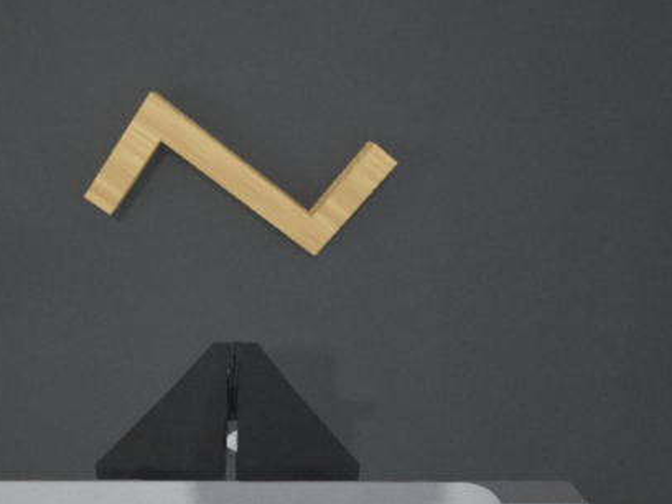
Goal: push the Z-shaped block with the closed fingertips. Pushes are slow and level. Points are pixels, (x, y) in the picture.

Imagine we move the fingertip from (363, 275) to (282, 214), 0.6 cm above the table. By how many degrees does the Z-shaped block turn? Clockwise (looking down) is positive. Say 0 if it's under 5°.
0

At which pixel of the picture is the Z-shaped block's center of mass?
(238, 177)
